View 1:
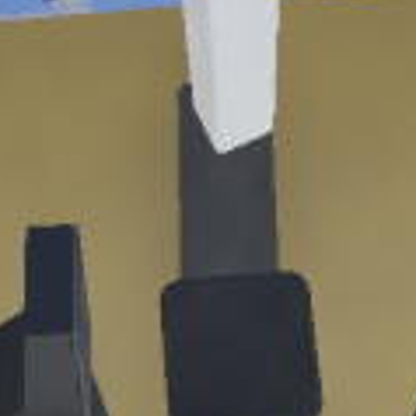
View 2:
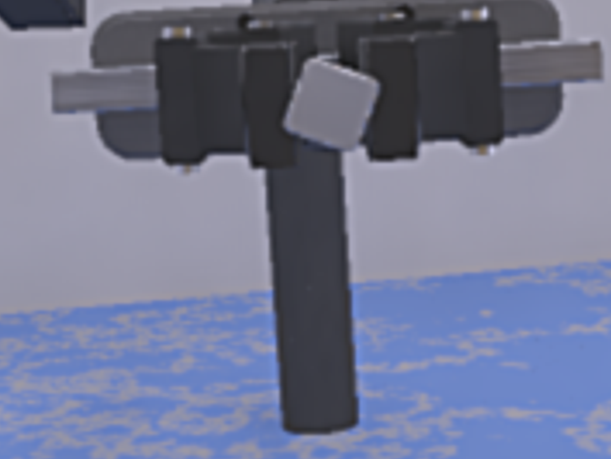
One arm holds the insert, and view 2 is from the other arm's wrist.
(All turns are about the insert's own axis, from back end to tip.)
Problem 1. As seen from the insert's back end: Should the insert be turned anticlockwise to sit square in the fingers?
no
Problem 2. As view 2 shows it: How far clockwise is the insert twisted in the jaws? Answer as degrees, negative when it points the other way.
23
